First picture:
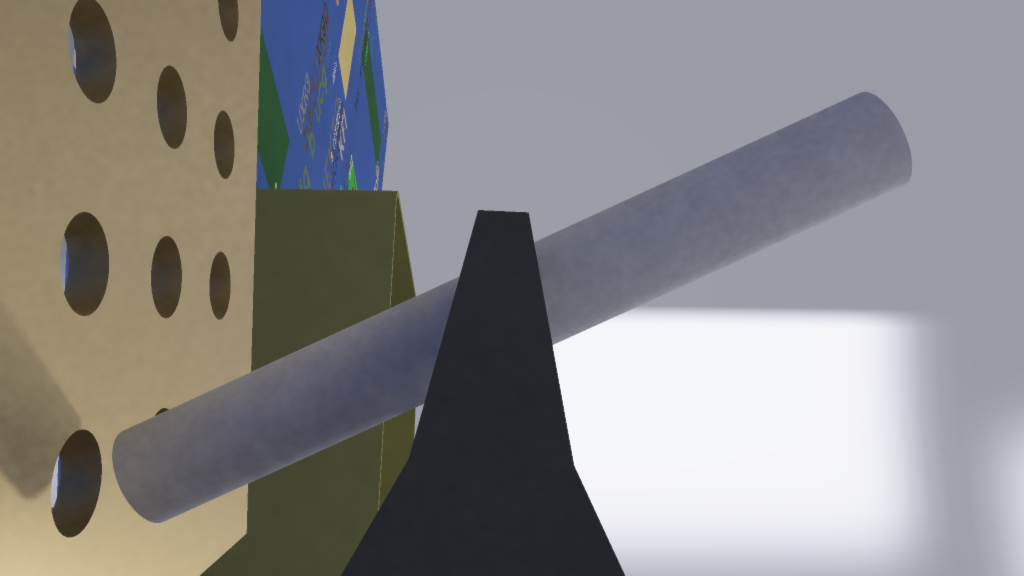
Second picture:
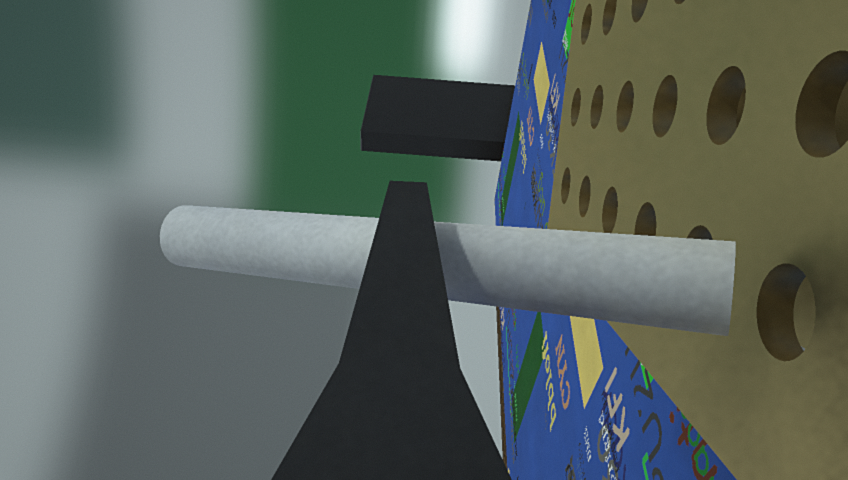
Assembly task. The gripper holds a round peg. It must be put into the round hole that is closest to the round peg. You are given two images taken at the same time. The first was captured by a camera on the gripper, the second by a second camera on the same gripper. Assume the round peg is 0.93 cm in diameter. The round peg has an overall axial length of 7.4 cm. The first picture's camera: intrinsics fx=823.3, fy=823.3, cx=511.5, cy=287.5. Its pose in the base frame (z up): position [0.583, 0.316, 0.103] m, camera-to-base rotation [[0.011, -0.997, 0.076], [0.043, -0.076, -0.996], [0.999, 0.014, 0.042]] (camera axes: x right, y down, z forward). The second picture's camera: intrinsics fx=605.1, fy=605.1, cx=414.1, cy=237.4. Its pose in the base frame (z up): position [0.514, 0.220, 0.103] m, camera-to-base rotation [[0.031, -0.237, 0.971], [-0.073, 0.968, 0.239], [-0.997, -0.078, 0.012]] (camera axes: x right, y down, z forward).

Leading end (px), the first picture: (145, 475)
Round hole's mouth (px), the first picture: (77, 482)
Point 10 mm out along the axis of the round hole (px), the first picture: (189, 483)
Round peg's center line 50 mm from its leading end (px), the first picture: (635, 251)
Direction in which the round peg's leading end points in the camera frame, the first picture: [-0.91, 0.42, 0.03]
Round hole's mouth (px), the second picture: (783, 311)
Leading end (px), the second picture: (731, 288)
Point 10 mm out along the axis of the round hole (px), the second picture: (681, 303)
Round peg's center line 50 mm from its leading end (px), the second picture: (314, 248)
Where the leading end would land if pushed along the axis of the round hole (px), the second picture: (785, 293)
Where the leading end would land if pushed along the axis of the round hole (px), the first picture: (87, 475)
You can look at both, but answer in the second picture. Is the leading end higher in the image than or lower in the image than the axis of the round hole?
Higher
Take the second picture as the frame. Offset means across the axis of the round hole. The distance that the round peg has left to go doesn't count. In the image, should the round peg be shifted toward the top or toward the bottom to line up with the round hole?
Toward the bottom
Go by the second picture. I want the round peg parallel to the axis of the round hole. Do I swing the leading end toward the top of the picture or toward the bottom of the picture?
Up
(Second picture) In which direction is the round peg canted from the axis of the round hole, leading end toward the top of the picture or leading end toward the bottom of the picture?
Down
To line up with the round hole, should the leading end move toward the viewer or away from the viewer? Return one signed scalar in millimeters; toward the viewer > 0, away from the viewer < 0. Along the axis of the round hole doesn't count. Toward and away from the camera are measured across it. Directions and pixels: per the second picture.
0
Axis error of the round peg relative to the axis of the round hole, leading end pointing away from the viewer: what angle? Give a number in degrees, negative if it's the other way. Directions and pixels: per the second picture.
-26
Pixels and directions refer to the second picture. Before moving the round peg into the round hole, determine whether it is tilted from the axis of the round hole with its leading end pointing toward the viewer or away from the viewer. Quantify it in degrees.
Toward, 26°
